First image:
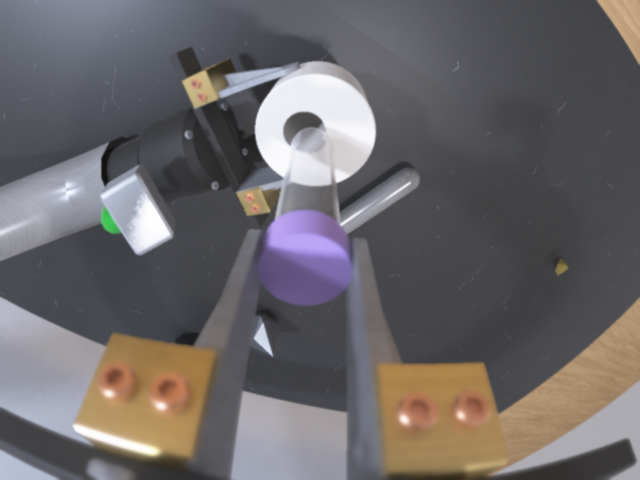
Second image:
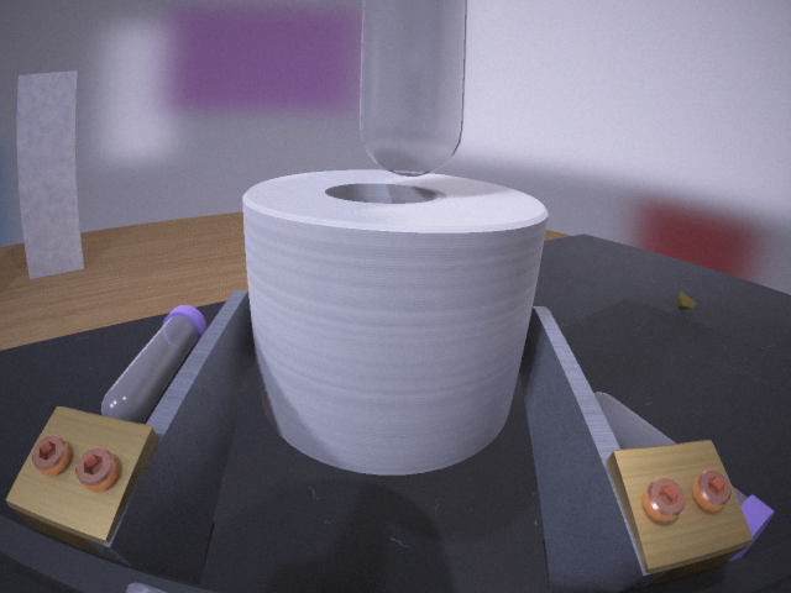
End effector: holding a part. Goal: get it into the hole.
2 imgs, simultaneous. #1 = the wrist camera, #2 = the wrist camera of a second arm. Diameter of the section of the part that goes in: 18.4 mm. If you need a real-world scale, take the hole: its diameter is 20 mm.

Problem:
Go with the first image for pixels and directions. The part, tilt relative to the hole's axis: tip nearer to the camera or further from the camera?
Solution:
further
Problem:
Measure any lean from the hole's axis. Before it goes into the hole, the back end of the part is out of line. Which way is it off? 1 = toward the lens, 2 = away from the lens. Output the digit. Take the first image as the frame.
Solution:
1
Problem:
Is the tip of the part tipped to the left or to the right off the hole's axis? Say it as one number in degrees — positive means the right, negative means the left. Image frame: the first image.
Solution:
-1
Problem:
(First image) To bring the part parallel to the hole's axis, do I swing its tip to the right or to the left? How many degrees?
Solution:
right, 1°
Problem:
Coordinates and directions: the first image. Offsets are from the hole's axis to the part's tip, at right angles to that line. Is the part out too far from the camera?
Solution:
Yes
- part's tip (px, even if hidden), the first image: [312, 141]
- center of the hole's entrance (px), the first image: [304, 131]
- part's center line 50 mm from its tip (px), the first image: [309, 191]
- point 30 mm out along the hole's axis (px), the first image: [299, 157]
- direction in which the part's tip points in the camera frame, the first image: [0.00, -0.58, 0.82]
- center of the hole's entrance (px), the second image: [381, 192]
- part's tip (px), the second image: [409, 175]
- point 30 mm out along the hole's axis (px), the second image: [389, 23]
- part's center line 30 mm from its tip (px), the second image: [414, 13]
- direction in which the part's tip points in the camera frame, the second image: [-0.03, 0.93, 0.38]
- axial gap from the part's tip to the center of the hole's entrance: 2.9 mm
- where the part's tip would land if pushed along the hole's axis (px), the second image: [408, 191]
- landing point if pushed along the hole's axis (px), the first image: [312, 139]
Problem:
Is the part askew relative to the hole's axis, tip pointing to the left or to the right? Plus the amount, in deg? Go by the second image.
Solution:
right, 1°
